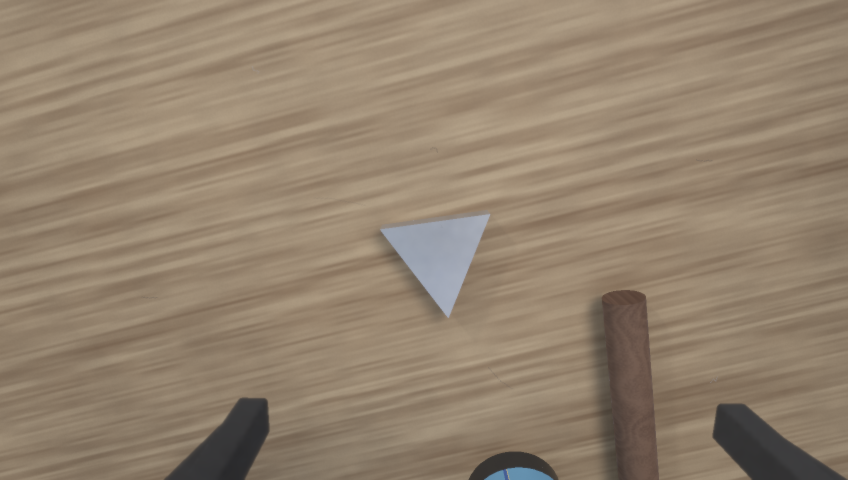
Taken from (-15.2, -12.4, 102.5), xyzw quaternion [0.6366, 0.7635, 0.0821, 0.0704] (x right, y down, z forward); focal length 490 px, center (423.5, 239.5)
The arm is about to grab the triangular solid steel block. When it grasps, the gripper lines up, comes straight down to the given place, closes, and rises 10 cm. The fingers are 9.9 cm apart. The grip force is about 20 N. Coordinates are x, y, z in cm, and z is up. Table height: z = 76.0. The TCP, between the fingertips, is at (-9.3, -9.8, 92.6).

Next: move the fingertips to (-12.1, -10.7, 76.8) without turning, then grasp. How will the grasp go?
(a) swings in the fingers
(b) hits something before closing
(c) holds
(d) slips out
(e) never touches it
e
